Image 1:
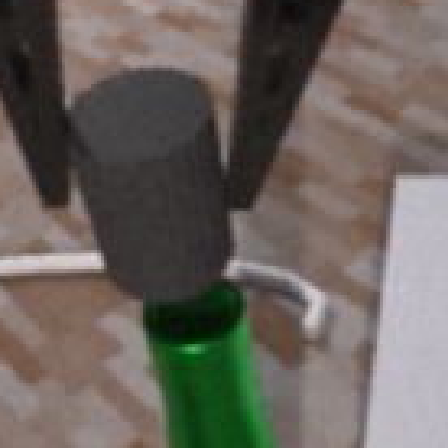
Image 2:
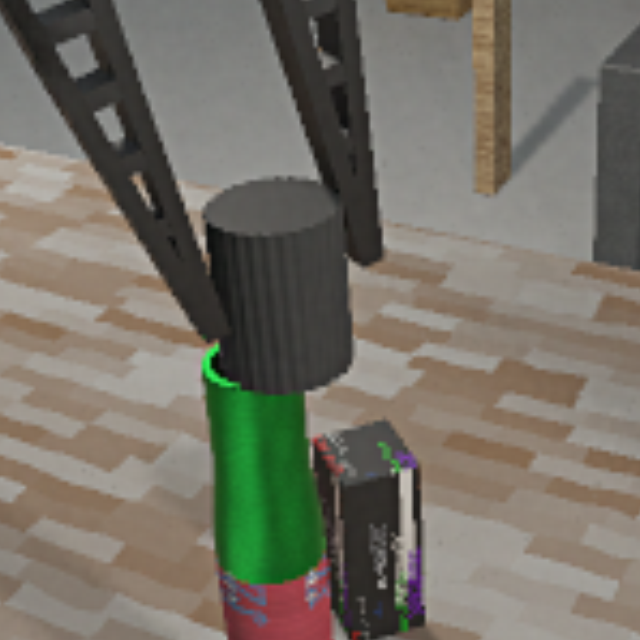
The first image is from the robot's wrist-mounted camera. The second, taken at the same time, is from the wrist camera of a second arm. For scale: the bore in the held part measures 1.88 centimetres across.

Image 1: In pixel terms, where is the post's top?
(192,309)

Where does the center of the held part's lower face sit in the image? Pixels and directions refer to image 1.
(169,254)

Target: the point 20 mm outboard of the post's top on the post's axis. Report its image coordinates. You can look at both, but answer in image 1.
(173,218)

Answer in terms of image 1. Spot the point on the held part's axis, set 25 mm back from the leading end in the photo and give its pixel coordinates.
(142,137)

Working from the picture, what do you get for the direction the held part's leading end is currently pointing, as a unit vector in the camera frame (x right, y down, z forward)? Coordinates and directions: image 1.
[0.19, 0.60, 0.77]

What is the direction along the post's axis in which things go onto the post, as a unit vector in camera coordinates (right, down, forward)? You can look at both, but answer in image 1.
[0.19, 0.64, 0.75]

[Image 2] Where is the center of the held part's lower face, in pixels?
(288,359)

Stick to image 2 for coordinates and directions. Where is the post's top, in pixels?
(251,360)

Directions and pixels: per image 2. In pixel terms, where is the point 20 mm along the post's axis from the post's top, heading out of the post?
(241,263)

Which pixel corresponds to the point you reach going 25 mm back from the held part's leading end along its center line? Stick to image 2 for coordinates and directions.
(274,229)

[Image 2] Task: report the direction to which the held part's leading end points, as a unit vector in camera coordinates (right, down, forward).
[0.06, 0.91, 0.41]

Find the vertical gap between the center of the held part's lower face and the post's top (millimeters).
4.4 mm

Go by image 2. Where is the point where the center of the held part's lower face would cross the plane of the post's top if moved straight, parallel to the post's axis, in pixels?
(289,381)

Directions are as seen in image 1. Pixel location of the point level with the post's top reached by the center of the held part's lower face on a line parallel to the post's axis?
(173,272)

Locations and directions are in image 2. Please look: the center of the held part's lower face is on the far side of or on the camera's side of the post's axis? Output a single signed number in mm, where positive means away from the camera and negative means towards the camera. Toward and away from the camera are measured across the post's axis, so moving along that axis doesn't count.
-7.8

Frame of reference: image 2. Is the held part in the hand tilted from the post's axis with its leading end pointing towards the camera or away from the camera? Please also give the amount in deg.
Towards, 2.3 degrees

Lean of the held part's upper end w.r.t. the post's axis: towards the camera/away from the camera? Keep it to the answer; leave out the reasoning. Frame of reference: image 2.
Away

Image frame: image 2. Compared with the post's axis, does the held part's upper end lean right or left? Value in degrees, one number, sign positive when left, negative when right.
1.0

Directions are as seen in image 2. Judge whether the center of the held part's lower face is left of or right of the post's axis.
Right

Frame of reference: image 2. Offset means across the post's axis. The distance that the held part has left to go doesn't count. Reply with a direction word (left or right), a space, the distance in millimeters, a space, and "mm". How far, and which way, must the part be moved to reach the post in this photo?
left 6.5 mm

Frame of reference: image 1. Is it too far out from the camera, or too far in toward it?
Too far out from the camera, 9.9 mm.
